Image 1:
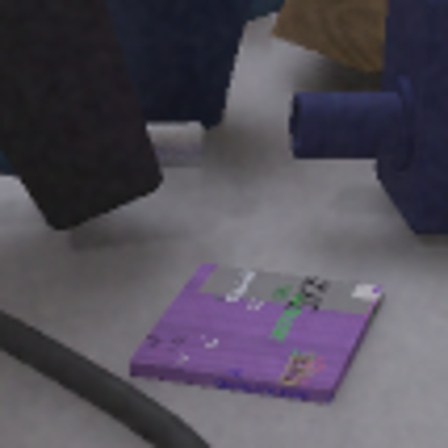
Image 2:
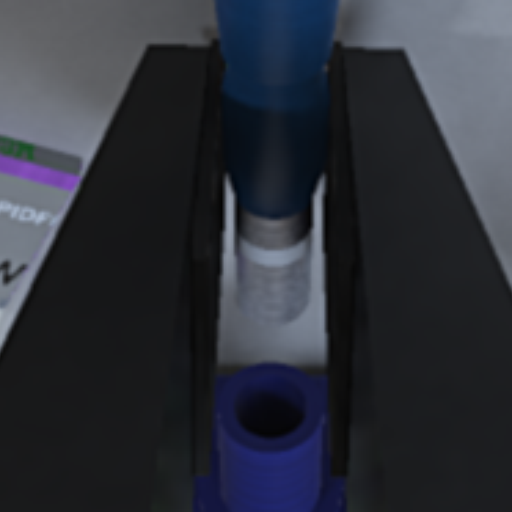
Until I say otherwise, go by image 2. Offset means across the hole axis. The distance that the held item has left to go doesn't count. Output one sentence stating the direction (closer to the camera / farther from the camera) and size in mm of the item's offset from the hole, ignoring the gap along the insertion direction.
The item is 2.4 mm farther from the camera.
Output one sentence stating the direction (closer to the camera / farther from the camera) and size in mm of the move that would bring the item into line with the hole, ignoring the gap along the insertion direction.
Move it 2.4 mm closer to the camera.
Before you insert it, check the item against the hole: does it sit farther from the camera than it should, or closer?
Farther
